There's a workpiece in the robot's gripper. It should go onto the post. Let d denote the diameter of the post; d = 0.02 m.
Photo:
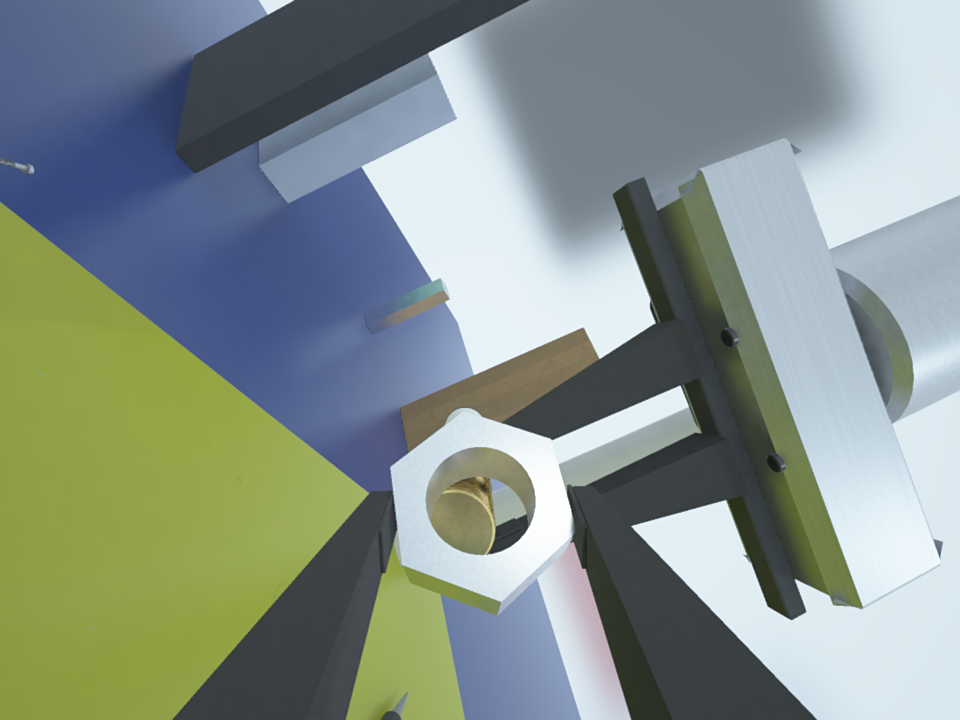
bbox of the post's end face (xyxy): [415, 492, 492, 569]
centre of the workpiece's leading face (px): (479,523)
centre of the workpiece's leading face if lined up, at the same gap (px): (452,548)
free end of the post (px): (453,530)
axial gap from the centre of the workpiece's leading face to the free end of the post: 1.19 cm
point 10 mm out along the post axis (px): (452,545)
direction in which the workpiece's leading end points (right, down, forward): [-0.01, 0.52, 0.85]
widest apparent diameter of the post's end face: 77 px
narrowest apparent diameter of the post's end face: 76 px

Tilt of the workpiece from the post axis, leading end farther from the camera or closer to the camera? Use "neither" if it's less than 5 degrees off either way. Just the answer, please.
farther

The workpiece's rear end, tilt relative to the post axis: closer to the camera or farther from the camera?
closer
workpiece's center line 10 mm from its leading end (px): (480,509)
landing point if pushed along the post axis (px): (478,508)

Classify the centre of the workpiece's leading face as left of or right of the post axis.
right

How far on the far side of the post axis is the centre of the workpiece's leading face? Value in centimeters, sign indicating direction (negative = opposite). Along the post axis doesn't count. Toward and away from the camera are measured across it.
-0.56

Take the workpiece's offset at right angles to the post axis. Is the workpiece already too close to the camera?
Yes
